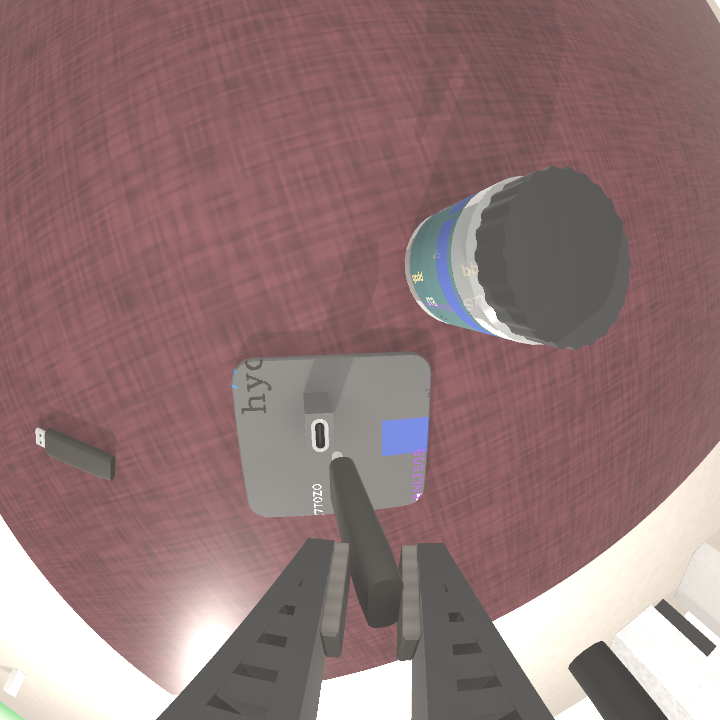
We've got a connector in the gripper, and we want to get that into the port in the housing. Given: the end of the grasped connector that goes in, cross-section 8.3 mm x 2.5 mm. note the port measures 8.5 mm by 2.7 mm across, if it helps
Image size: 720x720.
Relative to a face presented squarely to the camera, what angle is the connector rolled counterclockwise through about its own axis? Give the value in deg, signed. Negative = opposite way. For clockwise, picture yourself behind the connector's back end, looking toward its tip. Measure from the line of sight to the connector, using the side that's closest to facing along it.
-13

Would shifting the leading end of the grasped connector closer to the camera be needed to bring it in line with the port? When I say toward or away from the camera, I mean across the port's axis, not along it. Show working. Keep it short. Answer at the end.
Tip at (337,466), port at (320,435)
Gap along the axis ≈ 22.6 mm
Pushed straight in, it lands at (328,430)
Its miss has a component of 3.8 px closer to the camera
Scale that way ≈ 3.05 px/mm
Offset = 3.8 / 3.05 = 1.2 mm
Answer: no

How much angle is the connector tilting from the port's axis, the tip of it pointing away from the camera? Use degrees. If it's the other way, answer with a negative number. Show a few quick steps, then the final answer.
If it were straight, the connector would be seen about 29° from end-on
It's seen about 30° from end-on
Its back end leans 30 - 29 = 1° farther from the camera, so its tip points closer to the camera
Answer: -1

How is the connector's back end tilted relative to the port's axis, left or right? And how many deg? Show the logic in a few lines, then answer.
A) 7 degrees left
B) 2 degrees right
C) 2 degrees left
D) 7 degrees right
Tip at (337,466)
30 mm back along its center line: (364,548)
If it were straight, that would be at (358,549)
The difference has a component of 6.5 px right
At about 6.05 px/mm, that's 6.5 / 6.05 = 1.1 mm
Its back end leans asin(1.1 / 30) = 2° that way, so its tip points left
Answer: B

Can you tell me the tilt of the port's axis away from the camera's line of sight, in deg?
24

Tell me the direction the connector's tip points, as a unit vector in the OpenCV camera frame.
[-0.20, -0.18, 0.96]
